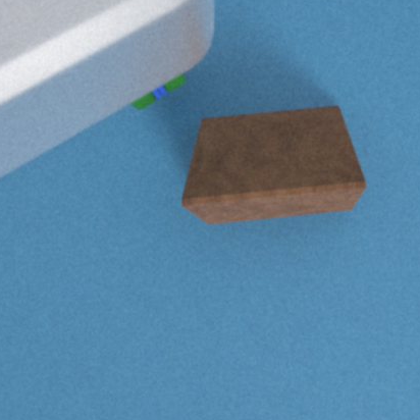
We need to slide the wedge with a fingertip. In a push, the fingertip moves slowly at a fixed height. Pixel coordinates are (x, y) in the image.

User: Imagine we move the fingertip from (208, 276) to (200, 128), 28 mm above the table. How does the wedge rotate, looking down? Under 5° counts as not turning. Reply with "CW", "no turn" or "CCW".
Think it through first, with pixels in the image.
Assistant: In the image, it goes mostly up.
The center of mass is at (275, 170). Projected to the push's height, it's at (273, 162).
The push's line passes left of the center of mass.
Pushing up, left of the center of mass, turns it clockwise.
Answer: CW
